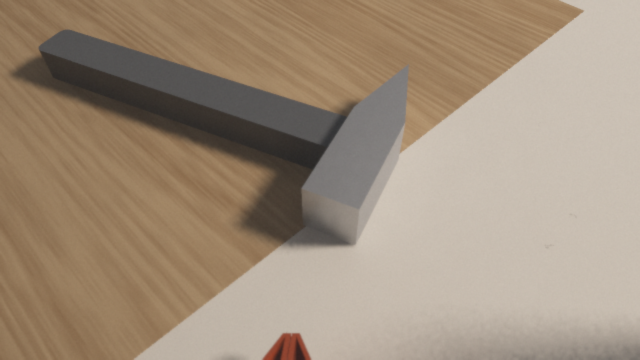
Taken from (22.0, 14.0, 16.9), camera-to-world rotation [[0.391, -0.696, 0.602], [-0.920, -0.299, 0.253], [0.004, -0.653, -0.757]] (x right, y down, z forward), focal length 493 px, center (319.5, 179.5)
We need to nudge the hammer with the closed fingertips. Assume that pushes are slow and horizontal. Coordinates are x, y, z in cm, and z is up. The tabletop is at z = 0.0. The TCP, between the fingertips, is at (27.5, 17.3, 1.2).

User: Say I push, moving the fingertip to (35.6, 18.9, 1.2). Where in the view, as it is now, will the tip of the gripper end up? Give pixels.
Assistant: (338, 164)

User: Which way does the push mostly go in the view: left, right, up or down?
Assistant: up

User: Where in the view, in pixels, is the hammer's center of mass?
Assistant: (342, 148)

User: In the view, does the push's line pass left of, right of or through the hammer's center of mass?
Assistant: Through it

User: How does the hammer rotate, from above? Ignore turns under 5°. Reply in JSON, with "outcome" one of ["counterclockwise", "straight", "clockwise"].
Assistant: {"outcome": "straight"}

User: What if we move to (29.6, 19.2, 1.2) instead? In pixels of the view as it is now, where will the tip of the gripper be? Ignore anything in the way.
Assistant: (268, 275)

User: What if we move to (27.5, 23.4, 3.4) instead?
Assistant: (117, 249)

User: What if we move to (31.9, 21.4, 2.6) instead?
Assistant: (240, 187)

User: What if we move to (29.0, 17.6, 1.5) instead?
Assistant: (302, 300)

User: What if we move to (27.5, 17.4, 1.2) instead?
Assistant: (289, 347)
